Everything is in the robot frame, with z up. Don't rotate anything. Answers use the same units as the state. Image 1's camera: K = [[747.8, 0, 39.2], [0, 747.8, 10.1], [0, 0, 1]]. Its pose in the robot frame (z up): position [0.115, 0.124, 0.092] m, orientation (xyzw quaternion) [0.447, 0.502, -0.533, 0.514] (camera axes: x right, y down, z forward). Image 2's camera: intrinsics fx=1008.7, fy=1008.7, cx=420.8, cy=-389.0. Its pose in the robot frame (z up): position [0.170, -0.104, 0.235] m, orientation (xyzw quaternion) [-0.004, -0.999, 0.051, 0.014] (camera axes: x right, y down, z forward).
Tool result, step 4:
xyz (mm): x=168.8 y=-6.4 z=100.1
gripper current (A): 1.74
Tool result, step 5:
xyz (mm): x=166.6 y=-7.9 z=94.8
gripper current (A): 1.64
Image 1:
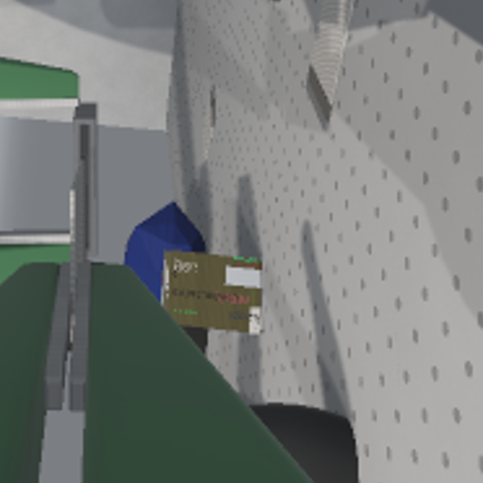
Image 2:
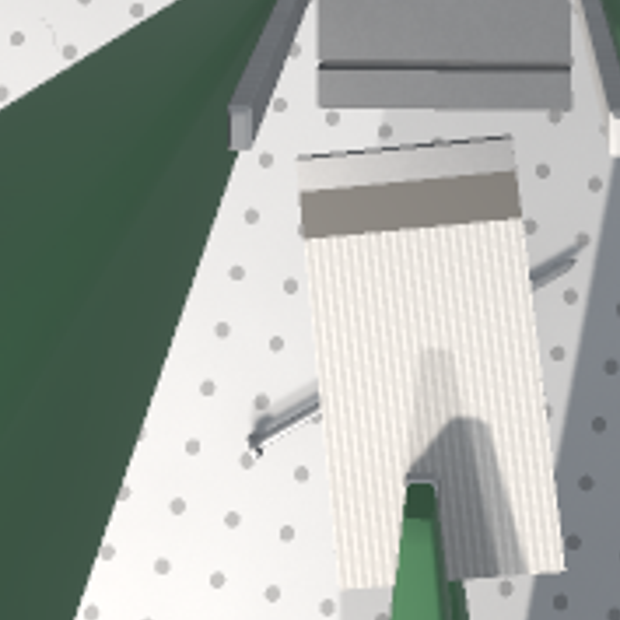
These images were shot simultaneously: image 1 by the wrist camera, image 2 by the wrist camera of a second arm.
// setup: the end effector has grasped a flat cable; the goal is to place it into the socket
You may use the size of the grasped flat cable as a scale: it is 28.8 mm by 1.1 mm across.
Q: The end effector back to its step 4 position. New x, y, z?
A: x=168.8 y=-6.4 z=100.1
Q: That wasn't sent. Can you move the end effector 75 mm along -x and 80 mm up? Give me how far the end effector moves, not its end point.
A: x=-75.0 y=0.0 z=80.0
